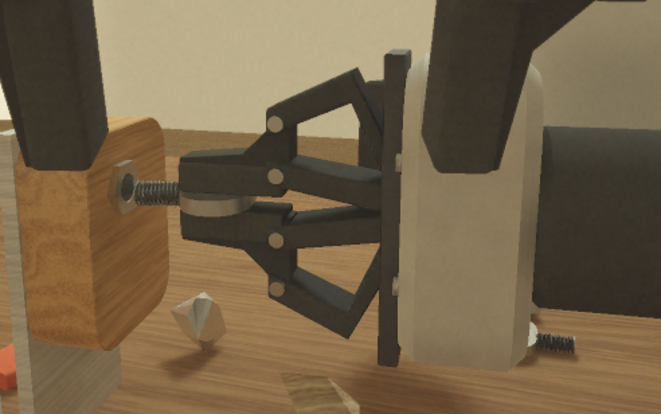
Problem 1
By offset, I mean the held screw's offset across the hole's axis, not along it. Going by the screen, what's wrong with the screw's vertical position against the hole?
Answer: It's low

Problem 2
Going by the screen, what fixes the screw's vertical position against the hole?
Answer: Bring it higher

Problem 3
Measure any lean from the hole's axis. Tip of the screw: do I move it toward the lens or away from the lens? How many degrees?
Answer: Away from the lens, 6°

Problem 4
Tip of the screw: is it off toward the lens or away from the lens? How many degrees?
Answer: Toward the lens, 6°

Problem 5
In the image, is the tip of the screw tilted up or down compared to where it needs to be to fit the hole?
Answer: down
